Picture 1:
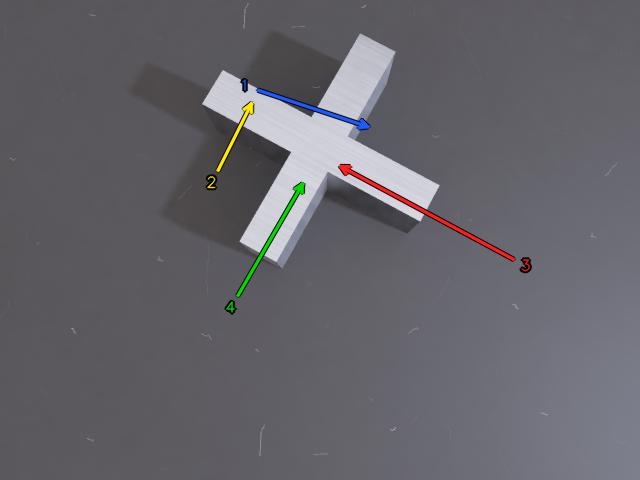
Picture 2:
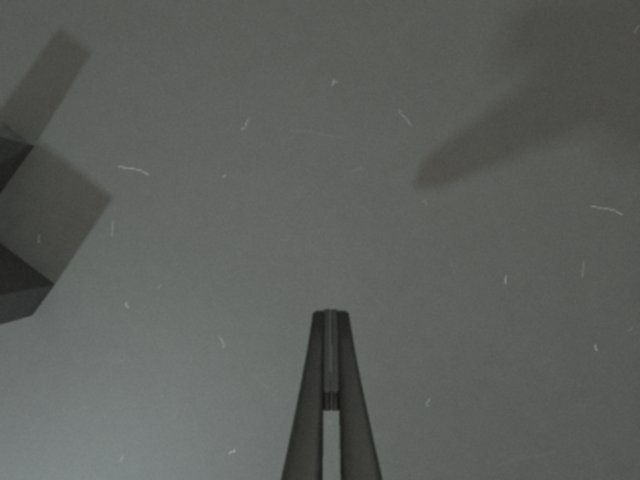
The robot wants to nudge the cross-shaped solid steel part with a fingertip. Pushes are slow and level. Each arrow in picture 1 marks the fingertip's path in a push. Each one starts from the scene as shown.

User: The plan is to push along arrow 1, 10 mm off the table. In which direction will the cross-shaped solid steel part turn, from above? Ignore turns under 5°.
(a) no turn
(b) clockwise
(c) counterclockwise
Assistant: b

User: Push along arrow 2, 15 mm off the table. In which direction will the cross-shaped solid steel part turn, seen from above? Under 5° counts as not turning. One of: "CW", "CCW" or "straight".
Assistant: CW
